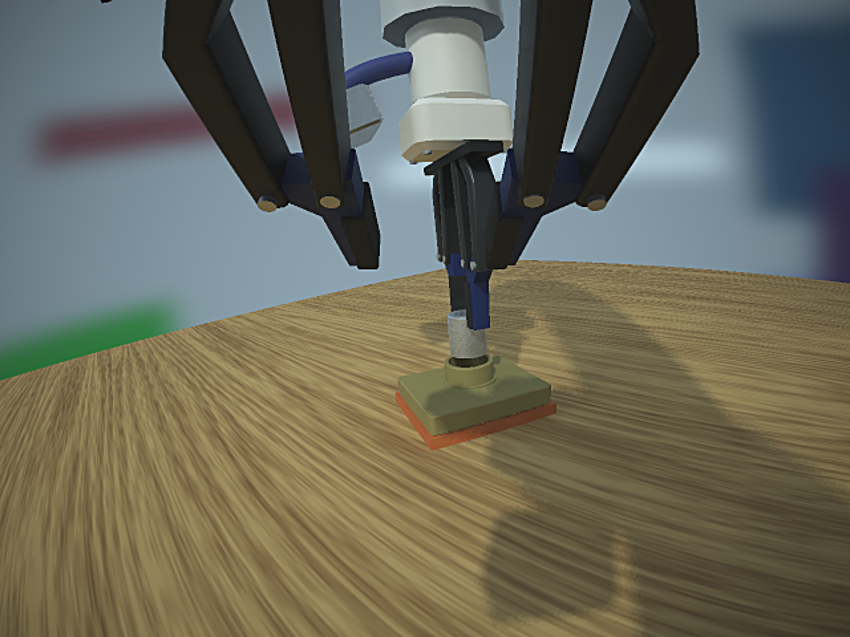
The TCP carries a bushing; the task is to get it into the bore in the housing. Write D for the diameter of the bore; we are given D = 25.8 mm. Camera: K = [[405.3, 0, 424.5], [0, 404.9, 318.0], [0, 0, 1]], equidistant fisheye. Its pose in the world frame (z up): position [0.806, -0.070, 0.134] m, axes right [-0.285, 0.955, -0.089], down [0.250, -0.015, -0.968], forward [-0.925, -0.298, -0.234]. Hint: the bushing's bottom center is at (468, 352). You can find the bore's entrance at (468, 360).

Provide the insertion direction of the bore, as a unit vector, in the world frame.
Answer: [0.00, 0.00, -1.00]
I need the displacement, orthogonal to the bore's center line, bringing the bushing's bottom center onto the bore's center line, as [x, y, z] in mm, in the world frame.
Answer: [0.1, -0.4, 0.0]
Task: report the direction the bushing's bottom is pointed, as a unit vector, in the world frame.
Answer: [0.00, 0.00, -1.00]
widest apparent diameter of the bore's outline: 41 px
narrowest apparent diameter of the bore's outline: 14 px
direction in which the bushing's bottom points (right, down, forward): [0.09, 0.97, 0.23]
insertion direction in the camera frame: [0.09, 0.97, 0.23]
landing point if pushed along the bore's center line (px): (469, 360)
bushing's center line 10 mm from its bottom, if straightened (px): (467, 337)
